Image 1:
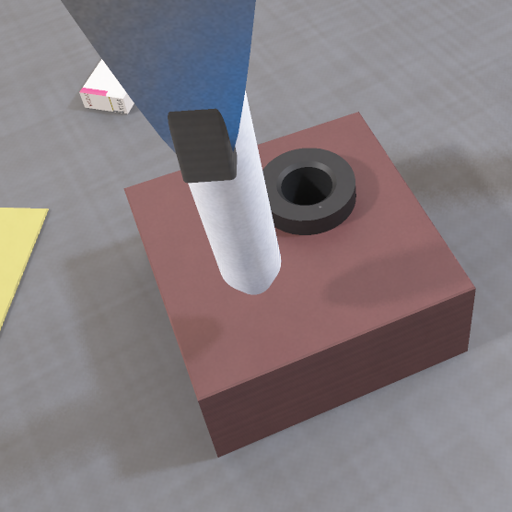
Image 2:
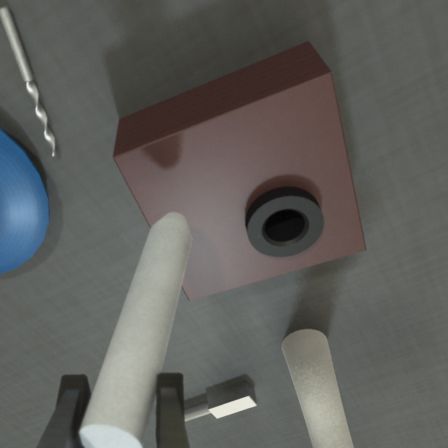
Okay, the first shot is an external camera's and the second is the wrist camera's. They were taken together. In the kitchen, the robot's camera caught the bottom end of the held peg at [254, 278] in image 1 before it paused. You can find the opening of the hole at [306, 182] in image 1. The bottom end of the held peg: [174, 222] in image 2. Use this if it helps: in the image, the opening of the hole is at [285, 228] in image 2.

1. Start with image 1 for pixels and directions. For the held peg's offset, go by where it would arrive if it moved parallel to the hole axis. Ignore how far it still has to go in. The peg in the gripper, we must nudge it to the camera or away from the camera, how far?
Away from the camera, 37 mm.

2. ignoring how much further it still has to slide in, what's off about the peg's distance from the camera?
it's too close

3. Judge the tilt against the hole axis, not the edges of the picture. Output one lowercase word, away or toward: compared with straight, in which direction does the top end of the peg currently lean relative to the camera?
toward

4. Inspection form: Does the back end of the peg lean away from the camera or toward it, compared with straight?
The back end leans 10.5° toward the camera.
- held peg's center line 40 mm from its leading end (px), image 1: [228, 187]
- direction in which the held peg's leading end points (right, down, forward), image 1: [0.01, 0.53, 0.85]
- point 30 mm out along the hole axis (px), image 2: [303, 286]
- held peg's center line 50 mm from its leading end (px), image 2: [140, 340]
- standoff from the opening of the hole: 11 mm
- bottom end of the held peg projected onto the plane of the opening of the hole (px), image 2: [174, 203]
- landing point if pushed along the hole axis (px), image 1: [260, 306]
